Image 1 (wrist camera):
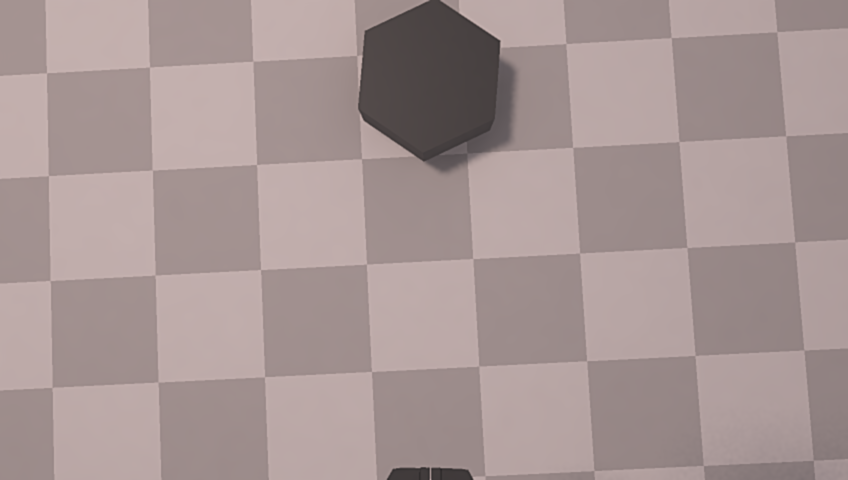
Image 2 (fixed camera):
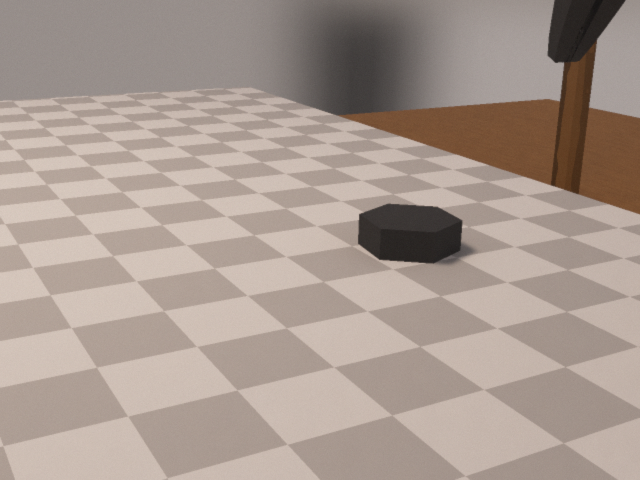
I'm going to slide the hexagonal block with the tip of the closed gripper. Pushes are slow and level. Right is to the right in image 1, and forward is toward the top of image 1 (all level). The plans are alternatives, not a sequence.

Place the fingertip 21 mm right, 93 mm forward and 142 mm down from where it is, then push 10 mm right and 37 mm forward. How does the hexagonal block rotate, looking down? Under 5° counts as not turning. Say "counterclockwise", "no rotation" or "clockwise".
counterclockwise

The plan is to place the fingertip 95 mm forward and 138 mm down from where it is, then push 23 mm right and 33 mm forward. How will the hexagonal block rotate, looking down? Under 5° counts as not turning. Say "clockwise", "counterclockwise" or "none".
counterclockwise
